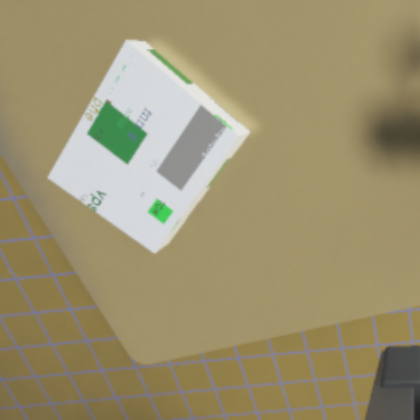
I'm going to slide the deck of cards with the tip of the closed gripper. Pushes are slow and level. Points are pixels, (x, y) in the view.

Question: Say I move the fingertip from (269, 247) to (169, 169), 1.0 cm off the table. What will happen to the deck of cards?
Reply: It slides along with almost no turn.
